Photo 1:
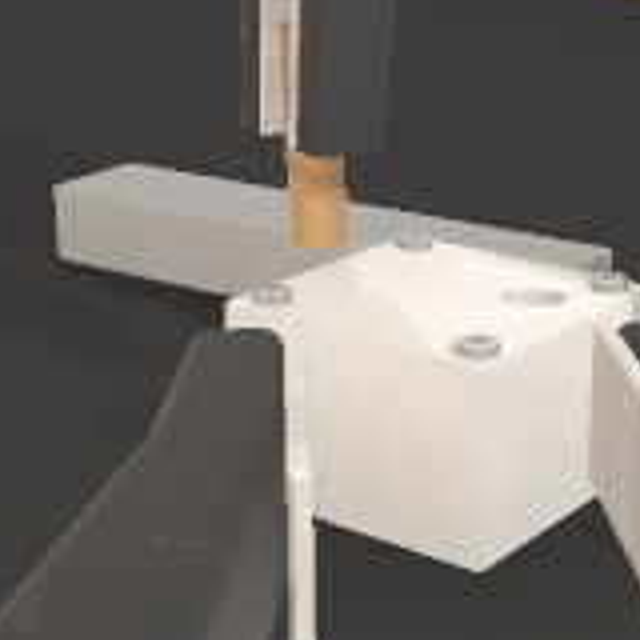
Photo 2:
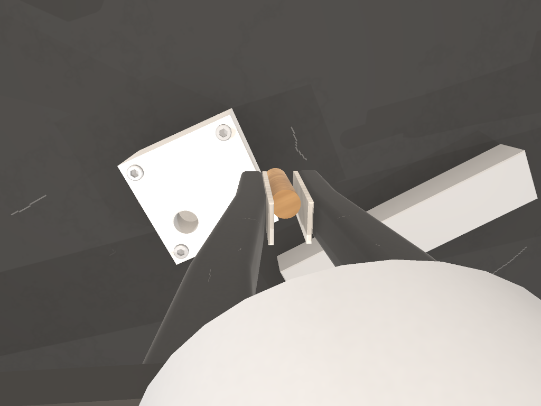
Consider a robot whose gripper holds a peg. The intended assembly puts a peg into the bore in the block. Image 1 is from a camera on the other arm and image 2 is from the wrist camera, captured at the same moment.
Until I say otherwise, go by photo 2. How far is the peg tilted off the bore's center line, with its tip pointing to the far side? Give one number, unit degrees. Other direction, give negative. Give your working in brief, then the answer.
If it were straight, the peg would be seen about 16° from end-on
It's seen about 13° from end-on
Its tail end leans 16 - 13 = 3° to the near side, so its tip points to the far side
Answer: +3
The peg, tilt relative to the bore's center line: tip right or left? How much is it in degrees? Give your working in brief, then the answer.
Tip at (275, 179)
30 mm back along its center line: (282, 197)
If it were straight, that would be at (282, 201)
The difference has a component of 0.4 px left
At about 2.77 px/mm, that's 0.4 / 2.77 = 0.1 mm
Its tail end leans asin(0.1 / 30) = 0° that way
Answer: 0°
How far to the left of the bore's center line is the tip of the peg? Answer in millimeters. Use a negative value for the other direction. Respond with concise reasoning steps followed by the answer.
Tip at (275, 179), bore at (185, 222)
Gap along the axis ≈ 2.0 mm
Pushed straight in, it lands at (274, 178)
Its miss has a component of 84.8 px right
Scale that way ≈ 2.26 px/mm
Offset = 84.8 / 2.26 = 37.5 mm
Answer: -37.5
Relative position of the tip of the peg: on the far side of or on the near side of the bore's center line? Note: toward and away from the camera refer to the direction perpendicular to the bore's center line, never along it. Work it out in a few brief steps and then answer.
Photo 2: tip at (275, 179), bore at (185, 222)
Photo 1: tip at (319, 240), bore at (533, 295)
Let g be the gap along the axis, d the offset away from photo 2's camera, and s the offset to the right in photo 2
s ≈ 37.6 mm
In photo 2 it looks -30.4 mm out along the axis: 0.4 g + 0.88 d - 0.26 s = -30.4
In photo 1 it looks 8.5 mm out along the axis: 0.95 g + 0.15 d + 0.27 s = 8.5
Solving: g = 2.1 mm, d = -24.4 mm
Answer: Near side
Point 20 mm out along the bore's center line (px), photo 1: (538, 179)
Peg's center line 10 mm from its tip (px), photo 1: (316, 186)
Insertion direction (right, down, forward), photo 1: [-0.01, 0.91, 0.41]
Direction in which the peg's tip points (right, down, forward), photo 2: [-0.08, -0.27, 0.96]
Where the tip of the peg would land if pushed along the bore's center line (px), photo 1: (319, 251)
